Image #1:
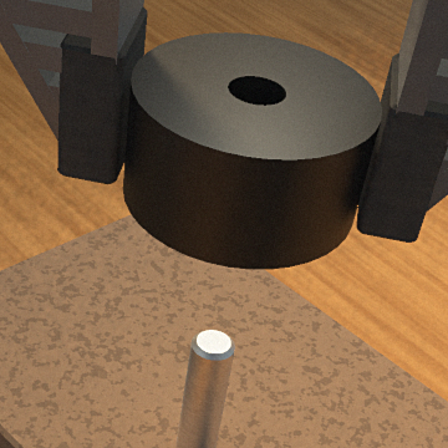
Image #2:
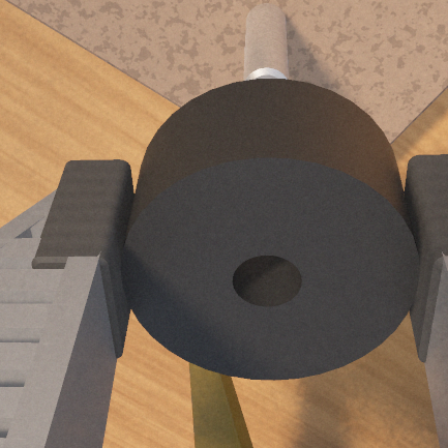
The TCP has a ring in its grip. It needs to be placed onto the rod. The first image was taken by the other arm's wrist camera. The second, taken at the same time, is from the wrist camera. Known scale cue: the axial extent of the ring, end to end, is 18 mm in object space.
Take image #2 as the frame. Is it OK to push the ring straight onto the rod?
Yes. It's lined up and straight, so slide it straight on.
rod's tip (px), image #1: (213, 341)
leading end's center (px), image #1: (238, 197)
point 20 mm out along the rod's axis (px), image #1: (230, 246)
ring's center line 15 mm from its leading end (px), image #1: (254, 107)
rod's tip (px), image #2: (266, 91)
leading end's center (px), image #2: (266, 193)
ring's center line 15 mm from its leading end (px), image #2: (266, 267)
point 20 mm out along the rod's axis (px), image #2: (266, 159)
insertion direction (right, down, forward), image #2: [0.09, -0.62, 0.78]
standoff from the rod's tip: 2.9 cm
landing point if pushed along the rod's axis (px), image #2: (266, 89)
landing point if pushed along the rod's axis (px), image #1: (214, 340)
